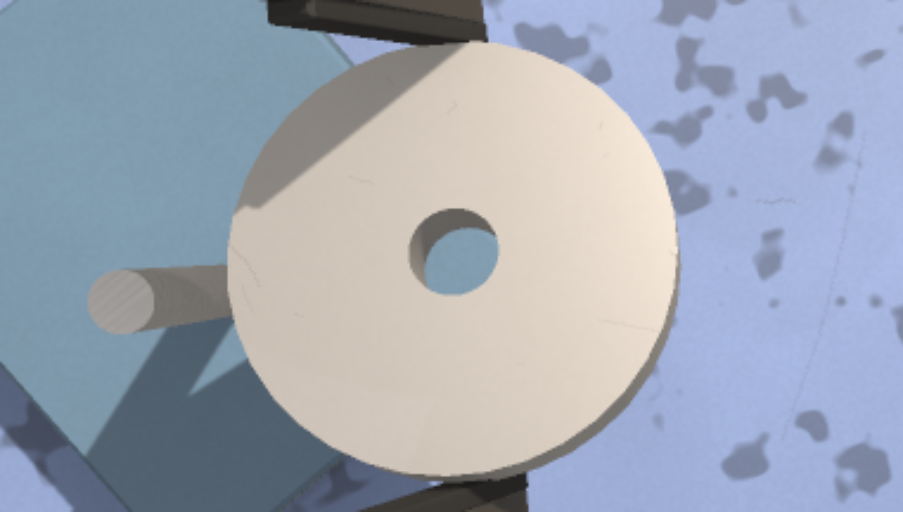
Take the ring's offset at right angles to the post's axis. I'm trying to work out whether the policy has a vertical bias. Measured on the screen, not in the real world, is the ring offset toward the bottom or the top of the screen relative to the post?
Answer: Top
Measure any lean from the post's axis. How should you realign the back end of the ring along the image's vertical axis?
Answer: Tilt it down
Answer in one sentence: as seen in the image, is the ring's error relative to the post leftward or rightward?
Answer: Its error is rightward.
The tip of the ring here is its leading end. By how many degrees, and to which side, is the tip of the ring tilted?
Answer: 3° to the right
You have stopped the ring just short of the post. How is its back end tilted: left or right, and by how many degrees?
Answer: Left, 3°
